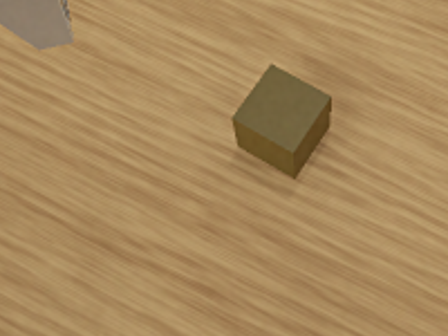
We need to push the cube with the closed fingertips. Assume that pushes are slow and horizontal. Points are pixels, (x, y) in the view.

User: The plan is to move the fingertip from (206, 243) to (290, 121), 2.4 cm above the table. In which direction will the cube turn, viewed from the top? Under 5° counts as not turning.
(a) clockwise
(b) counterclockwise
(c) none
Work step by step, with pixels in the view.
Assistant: In the view, it goes mostly up.
The center of mass is at (283, 122). Projected to the push's height, it's at (282, 113).
The push's line passes right of the center of mass.
Pushing up, right of the center of mass, turns it counterclockwise.
Answer: b
